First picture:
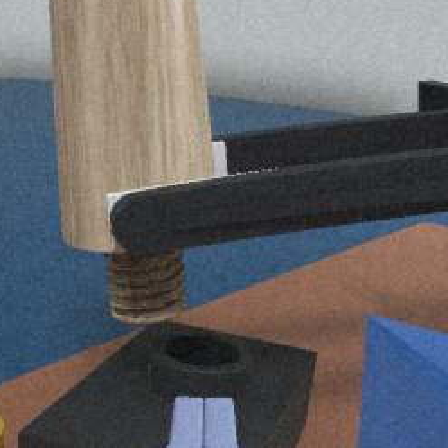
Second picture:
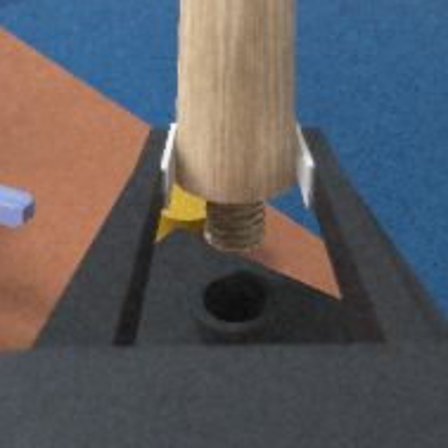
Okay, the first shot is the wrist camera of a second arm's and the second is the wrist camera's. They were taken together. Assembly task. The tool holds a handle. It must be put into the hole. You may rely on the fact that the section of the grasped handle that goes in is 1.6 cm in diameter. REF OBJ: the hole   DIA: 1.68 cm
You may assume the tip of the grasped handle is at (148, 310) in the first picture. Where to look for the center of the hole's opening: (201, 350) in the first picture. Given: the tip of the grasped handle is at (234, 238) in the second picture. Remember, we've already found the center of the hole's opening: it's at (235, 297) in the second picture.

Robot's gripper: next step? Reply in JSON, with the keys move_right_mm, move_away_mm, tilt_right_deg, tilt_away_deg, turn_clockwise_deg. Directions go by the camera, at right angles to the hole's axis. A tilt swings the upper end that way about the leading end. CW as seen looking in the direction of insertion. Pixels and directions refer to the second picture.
{"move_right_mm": 0.3, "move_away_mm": -12.1, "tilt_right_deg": -1, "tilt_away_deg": -9, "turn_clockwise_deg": 0}
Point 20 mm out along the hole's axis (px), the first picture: (211, 259)
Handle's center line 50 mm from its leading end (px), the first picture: (127, 60)
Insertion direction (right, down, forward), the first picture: [-0.10, 0.91, 0.40]
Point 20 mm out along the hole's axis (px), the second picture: (235, 232)
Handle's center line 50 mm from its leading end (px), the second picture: (236, 49)
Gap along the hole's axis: 9.1 mm
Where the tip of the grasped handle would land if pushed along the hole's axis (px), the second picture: (234, 265)
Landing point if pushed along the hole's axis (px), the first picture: (145, 352)
